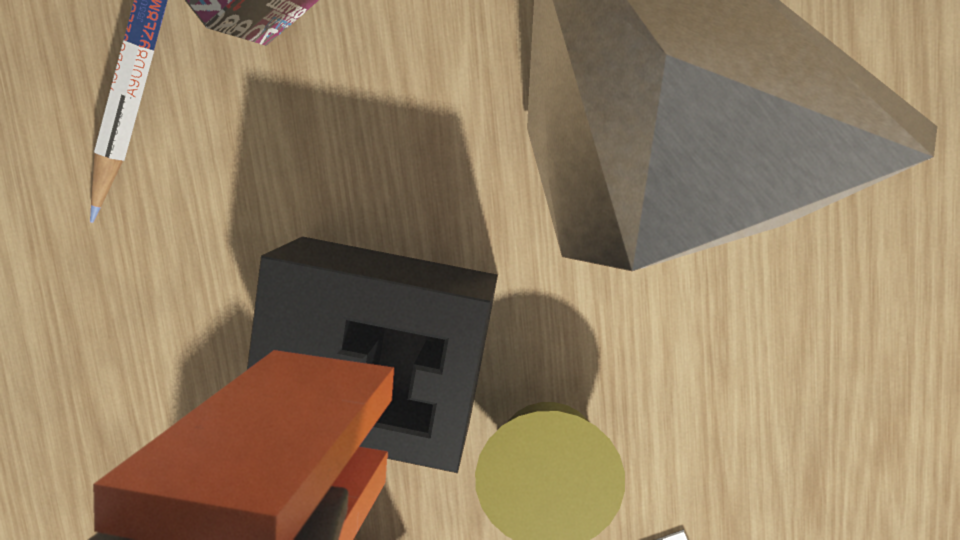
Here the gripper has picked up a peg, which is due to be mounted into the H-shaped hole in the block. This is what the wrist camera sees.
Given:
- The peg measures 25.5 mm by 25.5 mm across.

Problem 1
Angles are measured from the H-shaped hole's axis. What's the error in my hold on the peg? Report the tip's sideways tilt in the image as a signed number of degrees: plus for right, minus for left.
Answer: 4.2°
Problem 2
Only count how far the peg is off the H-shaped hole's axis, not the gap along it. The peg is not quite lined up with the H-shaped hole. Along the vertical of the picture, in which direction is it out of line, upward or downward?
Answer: Upward
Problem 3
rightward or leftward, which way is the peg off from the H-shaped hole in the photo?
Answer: leftward
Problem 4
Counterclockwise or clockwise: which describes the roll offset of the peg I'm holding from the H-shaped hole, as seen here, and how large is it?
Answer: Counterclockwise, 4.8°.
